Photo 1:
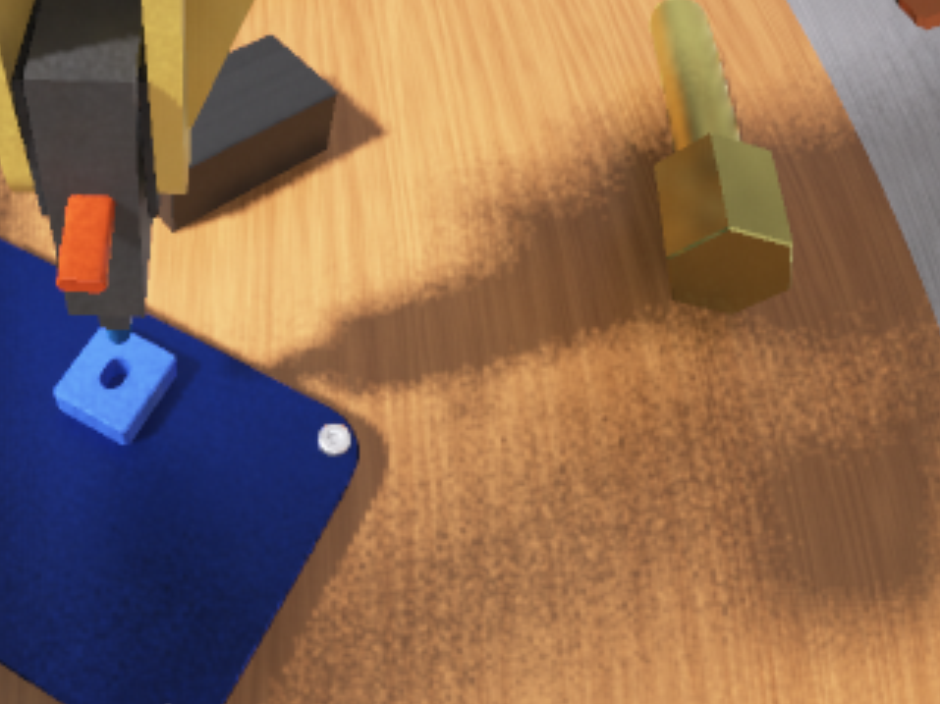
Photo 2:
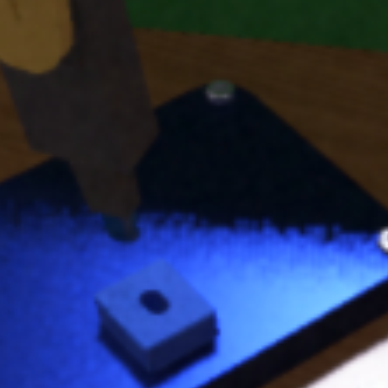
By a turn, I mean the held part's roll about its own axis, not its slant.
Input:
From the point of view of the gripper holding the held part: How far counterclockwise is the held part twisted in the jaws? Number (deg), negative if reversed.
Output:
0
